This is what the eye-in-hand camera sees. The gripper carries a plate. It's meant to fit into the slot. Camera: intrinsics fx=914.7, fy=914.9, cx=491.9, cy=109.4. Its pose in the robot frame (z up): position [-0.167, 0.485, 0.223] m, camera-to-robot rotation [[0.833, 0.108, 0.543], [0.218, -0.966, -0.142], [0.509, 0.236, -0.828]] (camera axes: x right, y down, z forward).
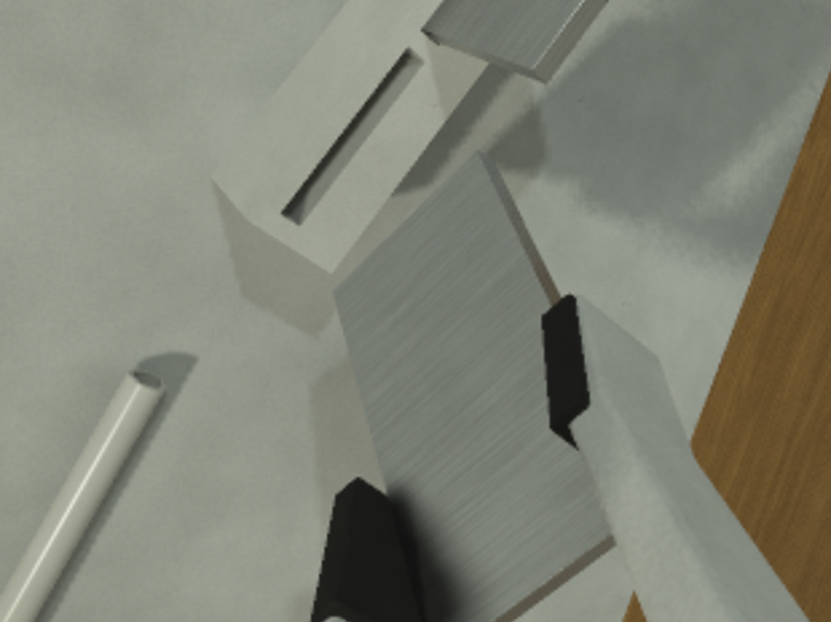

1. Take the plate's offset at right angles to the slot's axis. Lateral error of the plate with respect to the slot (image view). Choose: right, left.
Right

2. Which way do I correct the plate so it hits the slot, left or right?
left

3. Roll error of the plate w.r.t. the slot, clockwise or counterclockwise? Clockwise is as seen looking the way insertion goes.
Counterclockwise

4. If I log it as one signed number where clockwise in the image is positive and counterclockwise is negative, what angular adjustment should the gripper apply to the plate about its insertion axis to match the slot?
9°

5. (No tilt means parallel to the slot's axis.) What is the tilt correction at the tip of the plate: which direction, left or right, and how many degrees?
Left, 8°

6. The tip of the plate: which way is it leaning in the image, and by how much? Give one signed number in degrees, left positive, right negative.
-8°

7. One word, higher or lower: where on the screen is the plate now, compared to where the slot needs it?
lower

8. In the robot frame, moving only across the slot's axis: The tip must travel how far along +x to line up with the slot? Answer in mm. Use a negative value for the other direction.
-5.5

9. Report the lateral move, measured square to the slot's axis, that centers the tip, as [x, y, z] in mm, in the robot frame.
[-5.5, 12.9, 0.0]

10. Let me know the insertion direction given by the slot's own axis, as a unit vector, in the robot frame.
[0.00, 0.00, -1.00]

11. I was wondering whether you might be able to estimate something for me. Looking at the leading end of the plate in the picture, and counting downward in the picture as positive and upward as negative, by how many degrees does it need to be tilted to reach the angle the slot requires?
+25°

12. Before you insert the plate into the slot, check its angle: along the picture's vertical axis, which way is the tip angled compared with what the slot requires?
Up

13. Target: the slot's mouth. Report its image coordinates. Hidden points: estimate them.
(354, 135)

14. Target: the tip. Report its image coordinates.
(410, 226)

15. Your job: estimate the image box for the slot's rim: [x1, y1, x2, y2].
[279, 46, 425, 226]

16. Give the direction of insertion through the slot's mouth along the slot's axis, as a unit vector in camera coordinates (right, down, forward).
[-0.51, -0.24, 0.83]

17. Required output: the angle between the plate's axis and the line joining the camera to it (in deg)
51

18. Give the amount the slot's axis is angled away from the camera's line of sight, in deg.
27

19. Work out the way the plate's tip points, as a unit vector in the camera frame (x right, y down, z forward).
[-0.33, -0.64, 0.69]

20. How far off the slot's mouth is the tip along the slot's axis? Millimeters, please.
24.5 mm

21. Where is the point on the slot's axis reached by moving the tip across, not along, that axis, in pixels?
(399, 166)

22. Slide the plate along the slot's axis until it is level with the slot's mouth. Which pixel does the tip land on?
(365, 190)

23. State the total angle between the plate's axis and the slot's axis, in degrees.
27
